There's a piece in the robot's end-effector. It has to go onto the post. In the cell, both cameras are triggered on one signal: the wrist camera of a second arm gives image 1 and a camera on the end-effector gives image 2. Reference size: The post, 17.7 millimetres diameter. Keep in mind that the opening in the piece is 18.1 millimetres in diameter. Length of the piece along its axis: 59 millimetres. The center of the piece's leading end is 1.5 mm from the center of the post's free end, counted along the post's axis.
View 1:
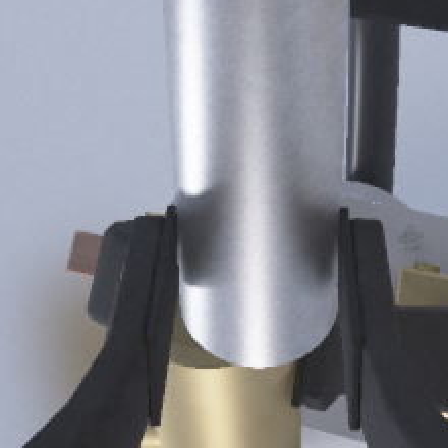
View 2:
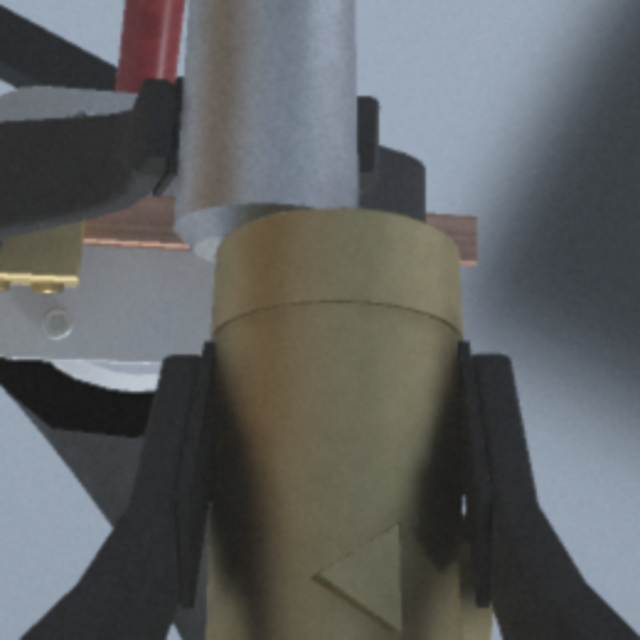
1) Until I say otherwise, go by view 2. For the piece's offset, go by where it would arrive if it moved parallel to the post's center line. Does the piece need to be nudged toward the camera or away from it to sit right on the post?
Away from it
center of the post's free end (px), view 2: [265, 251]
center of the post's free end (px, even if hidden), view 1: [259, 308]
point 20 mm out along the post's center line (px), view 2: [259, 483]
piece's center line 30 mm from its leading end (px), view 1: [228, 412]
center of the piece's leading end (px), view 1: [212, 275]
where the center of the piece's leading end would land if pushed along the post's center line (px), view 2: [337, 239]
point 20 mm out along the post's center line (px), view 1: [260, 423]
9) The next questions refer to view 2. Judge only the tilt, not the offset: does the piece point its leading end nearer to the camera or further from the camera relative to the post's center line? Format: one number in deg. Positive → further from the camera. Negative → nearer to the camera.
7
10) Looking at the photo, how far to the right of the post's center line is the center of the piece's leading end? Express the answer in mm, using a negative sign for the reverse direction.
6.7
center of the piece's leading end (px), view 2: [337, 255]
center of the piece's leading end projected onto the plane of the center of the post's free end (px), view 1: [212, 266]
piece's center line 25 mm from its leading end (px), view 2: [336, 562]
